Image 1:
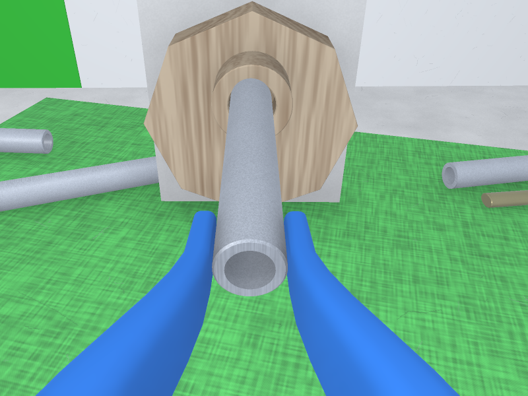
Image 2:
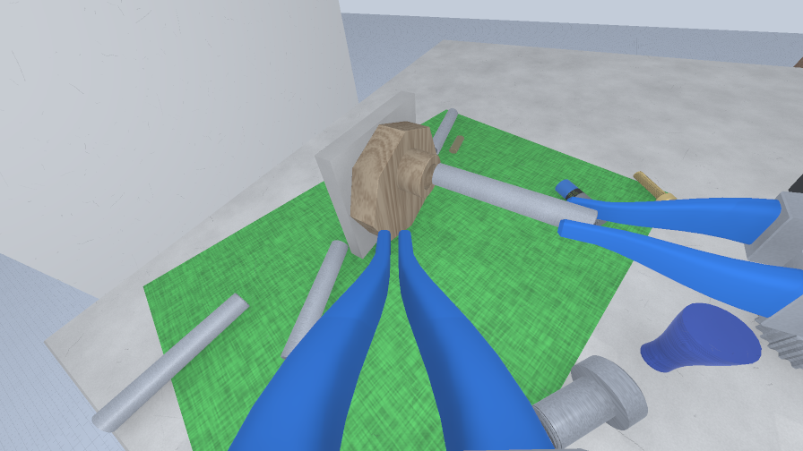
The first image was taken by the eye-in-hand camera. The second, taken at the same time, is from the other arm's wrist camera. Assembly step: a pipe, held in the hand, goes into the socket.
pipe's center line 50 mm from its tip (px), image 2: [513, 198]
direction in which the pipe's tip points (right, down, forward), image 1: [-0.02, -0.55, 0.84]
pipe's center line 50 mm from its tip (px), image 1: [250, 166]
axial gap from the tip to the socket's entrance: 0.5 cm

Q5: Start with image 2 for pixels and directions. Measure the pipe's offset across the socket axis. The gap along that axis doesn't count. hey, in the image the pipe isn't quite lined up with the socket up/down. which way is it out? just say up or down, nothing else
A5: up

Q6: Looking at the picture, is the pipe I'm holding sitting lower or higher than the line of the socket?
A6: higher
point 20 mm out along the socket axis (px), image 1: [252, 128]

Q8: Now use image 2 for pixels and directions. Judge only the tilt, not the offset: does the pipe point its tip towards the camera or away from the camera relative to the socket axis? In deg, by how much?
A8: 0 degrees

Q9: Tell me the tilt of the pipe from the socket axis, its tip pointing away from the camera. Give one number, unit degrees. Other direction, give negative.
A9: 0
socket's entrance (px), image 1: [252, 105]
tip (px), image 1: [251, 98]

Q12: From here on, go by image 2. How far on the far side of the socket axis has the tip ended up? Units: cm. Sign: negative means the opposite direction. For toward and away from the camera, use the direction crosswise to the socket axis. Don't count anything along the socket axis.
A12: -0.4
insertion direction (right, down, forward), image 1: [-0.02, -0.55, 0.84]
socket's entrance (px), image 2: [430, 177]
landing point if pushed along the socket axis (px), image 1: [251, 93]
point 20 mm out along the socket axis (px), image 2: [457, 185]
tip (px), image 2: [437, 173]
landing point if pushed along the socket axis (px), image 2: [430, 171]

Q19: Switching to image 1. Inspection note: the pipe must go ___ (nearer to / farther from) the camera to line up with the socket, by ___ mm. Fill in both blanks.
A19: Farther from, 5 mm
